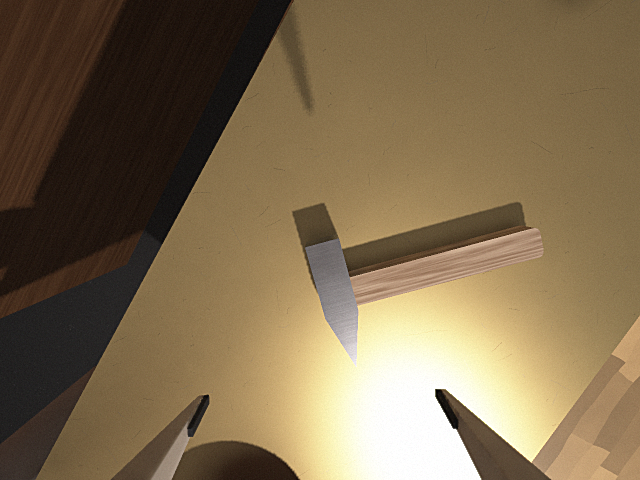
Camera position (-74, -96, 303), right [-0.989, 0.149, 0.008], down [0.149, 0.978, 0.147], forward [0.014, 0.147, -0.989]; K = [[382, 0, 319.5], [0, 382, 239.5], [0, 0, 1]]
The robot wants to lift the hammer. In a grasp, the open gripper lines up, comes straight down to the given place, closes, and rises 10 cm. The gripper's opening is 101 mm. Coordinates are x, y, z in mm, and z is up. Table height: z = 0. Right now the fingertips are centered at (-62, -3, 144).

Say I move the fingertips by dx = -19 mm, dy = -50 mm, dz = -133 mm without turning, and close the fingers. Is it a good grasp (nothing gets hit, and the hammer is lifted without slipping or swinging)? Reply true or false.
false

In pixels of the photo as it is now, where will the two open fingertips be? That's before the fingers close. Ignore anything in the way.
(269, 239) and (400, 235)

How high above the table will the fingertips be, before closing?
10 mm

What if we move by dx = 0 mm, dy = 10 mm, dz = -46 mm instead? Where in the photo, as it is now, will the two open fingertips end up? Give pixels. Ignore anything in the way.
(235, 369) and (411, 365)

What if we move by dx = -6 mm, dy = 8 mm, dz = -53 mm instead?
(247, 358) and (419, 353)

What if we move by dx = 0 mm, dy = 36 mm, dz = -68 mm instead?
(249, 390) and (407, 385)

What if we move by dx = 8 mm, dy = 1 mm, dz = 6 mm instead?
(187, 410) and (420, 403)
